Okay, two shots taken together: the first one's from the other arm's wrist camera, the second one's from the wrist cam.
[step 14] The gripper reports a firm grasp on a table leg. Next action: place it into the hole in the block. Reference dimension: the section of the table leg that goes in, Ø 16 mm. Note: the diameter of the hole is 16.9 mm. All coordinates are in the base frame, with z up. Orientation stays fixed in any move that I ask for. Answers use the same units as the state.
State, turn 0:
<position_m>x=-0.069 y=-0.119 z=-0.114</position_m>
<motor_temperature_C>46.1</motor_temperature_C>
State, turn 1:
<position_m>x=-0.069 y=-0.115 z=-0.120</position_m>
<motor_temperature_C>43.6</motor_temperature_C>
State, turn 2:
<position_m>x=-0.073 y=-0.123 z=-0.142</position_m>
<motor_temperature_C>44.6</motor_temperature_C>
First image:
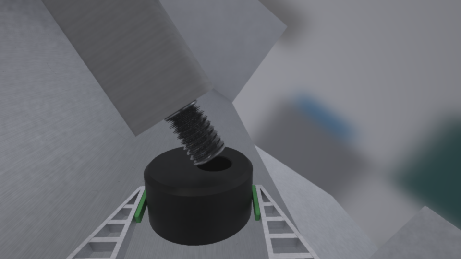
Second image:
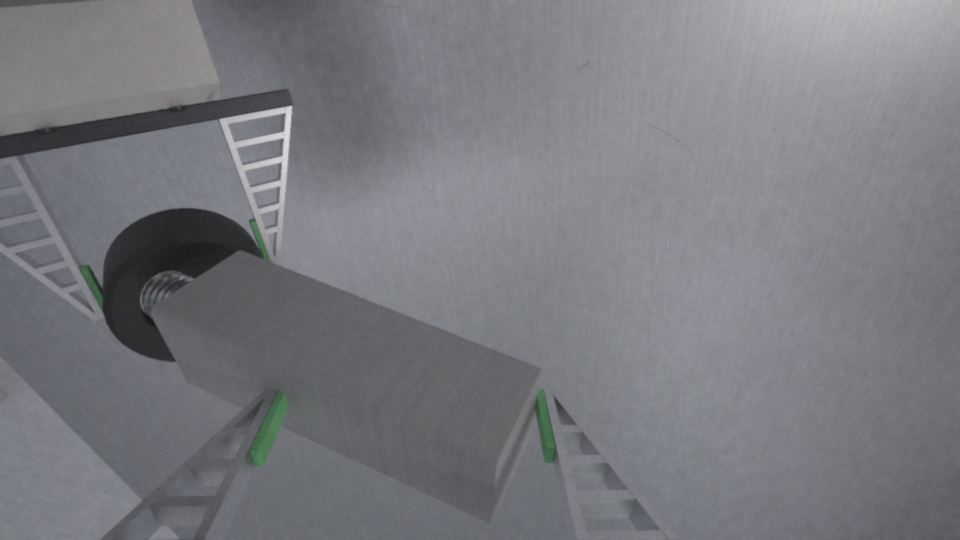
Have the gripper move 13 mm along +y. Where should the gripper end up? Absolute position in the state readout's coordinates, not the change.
x=-0.073 y=-0.110 z=-0.142
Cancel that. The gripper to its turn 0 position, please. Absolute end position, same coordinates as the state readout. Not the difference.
x=-0.069 y=-0.119 z=-0.114
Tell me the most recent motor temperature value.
44.6 C
